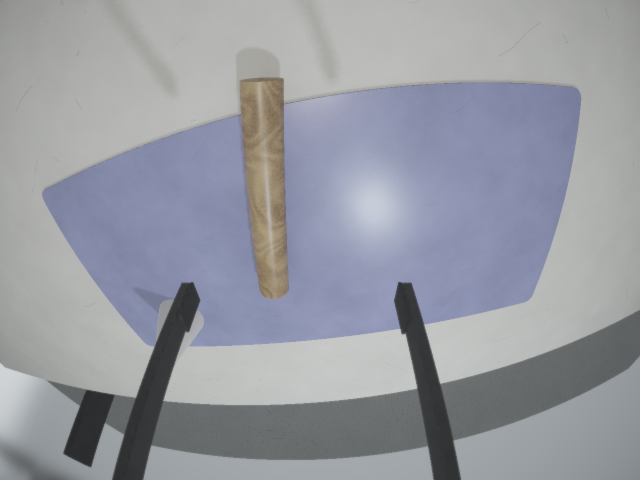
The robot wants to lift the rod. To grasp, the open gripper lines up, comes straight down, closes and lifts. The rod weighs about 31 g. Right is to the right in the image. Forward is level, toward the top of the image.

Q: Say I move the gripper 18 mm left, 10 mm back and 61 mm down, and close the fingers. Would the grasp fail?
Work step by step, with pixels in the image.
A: Open fingertips: (205, 222) and (336, 220)
Their height above the table: 28 mm
Way in: clear.
Between the pads: nothing. They close 6 mm short of it.
Answer: Yes
